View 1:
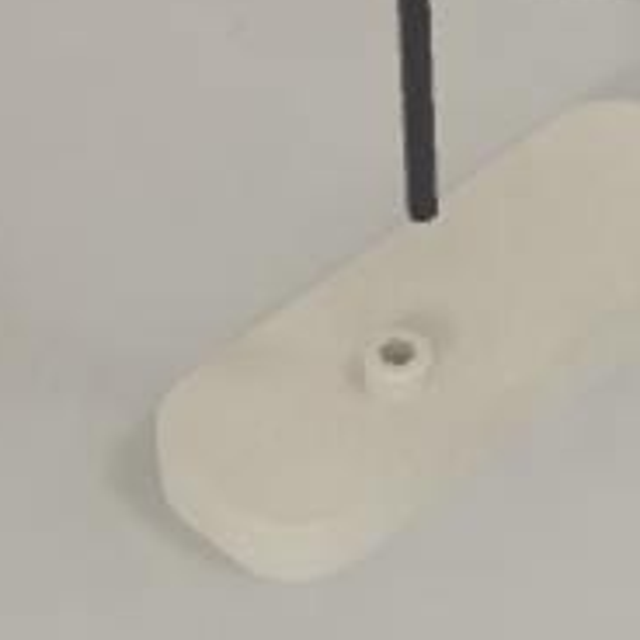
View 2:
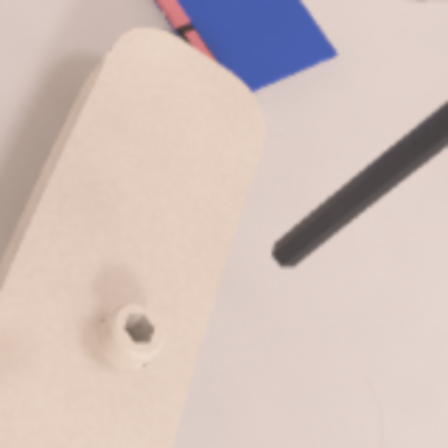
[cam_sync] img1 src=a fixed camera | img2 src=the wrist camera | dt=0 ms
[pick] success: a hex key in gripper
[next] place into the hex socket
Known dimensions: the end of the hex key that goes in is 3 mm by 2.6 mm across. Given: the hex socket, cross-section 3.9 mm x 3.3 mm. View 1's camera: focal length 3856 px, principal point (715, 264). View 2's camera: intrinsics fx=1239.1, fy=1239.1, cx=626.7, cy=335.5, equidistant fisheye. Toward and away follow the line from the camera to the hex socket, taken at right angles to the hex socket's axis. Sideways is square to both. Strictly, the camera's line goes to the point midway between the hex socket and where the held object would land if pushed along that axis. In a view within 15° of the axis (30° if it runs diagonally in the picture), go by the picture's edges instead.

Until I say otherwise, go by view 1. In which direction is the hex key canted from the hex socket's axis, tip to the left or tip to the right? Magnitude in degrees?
Left, 0.2 degrees
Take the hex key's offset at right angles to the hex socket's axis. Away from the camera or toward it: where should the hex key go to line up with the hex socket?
Away from it
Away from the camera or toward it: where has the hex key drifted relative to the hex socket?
Toward it
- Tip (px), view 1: (422, 213)
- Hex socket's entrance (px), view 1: (397, 351)
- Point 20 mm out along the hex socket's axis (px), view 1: (389, 204)
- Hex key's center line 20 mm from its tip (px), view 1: (415, 53)
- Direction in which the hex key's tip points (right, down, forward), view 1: [-0.03, 0.70, 0.71]
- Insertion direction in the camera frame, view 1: [-0.02, 0.70, 0.71]
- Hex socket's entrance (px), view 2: (139, 328)
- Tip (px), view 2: (282, 256)
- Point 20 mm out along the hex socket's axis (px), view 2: (234, 241)
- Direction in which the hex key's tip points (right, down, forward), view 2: [-0.73, 0.41, 0.56]
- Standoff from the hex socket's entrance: 21.8 mm
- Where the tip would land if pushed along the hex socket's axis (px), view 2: (174, 348)
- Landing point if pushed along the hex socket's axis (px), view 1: (429, 375)
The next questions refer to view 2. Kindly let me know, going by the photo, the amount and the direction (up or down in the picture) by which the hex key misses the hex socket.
Down, 4.1 mm
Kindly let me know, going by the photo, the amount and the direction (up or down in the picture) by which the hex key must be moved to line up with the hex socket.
Up, 4.1 mm
